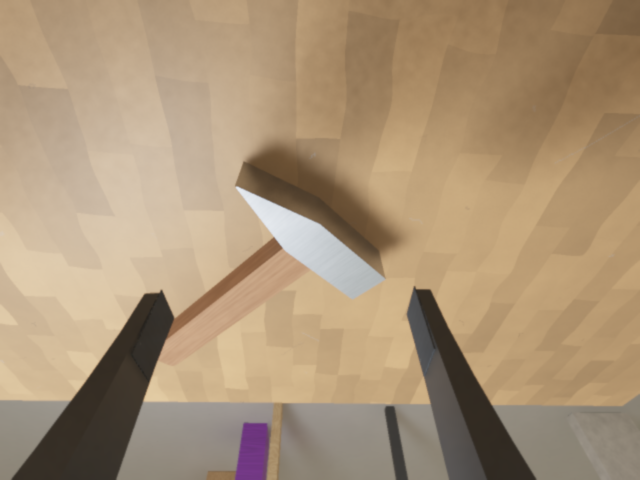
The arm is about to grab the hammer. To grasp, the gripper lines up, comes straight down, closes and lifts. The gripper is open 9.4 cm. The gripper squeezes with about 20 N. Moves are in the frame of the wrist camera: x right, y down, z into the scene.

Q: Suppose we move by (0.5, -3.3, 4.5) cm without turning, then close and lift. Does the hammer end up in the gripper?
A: Yes.

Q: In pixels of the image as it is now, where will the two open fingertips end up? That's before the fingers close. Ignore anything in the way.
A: (216, 224) and (395, 222)

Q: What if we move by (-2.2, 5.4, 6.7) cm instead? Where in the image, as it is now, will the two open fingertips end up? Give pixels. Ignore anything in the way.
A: (183, 374) and (342, 371)

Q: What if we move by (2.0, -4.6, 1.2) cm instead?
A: (227, 190) and (448, 188)

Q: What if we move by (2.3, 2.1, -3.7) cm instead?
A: (190, 407) and (528, 400)

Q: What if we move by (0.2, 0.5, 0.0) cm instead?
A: (173, 316) and (414, 312)

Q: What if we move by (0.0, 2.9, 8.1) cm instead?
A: (227, 325) and (375, 322)

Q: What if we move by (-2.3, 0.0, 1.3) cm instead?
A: (130, 298) and (349, 295)

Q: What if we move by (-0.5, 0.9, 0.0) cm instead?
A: (157, 328) and (398, 324)
